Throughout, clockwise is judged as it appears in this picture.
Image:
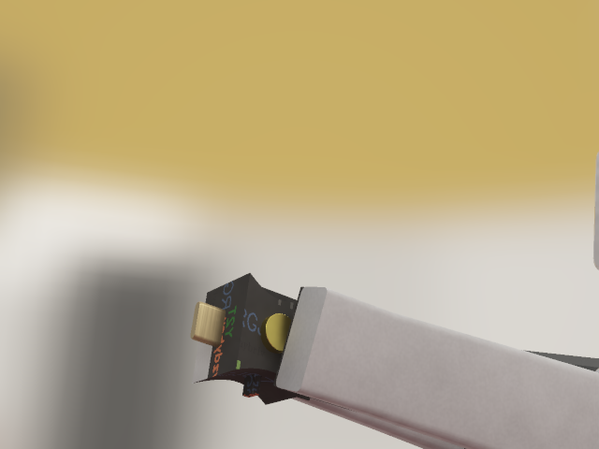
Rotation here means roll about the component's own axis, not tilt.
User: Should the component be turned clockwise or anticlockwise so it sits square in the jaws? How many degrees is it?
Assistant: clockwise, 16.1 degrees
